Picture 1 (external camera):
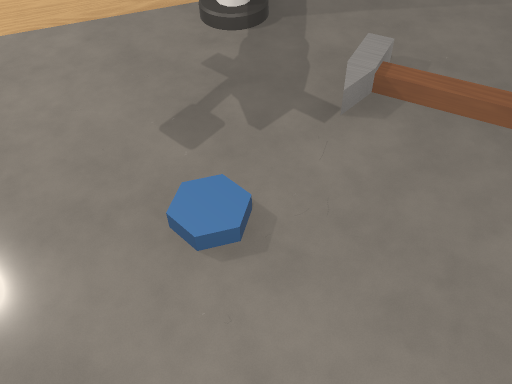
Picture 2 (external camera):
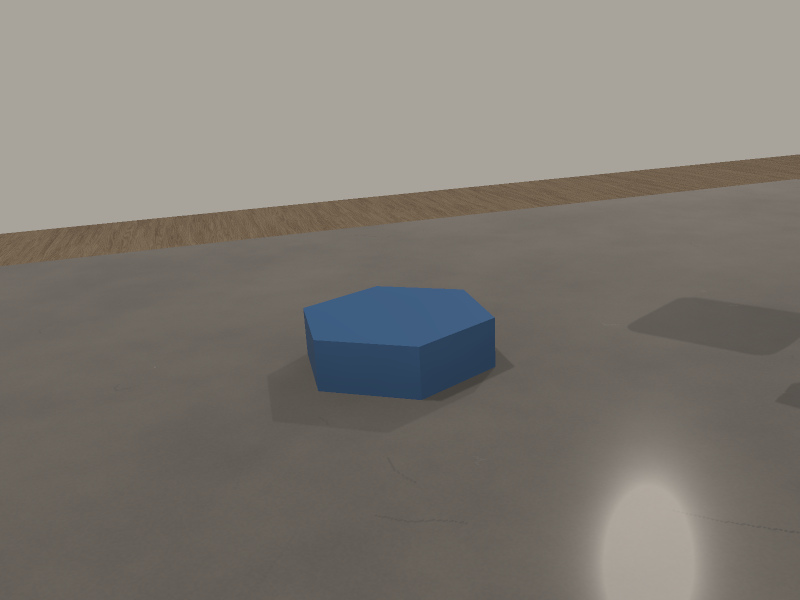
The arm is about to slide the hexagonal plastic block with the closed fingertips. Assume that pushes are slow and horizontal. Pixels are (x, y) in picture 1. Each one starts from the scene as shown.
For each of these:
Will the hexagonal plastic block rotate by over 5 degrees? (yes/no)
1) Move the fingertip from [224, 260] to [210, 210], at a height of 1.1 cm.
no
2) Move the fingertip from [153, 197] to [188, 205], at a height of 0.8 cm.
no
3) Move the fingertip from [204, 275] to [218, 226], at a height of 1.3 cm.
yes
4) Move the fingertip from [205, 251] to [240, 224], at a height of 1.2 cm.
yes
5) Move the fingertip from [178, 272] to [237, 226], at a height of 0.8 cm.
yes
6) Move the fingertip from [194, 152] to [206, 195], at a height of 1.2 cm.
no
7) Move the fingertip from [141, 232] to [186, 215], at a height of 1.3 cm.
no
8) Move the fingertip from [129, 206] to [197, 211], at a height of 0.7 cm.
no
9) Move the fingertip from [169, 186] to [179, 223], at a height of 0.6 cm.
yes
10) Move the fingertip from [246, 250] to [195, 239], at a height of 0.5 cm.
yes
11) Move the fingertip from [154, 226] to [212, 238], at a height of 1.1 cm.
yes
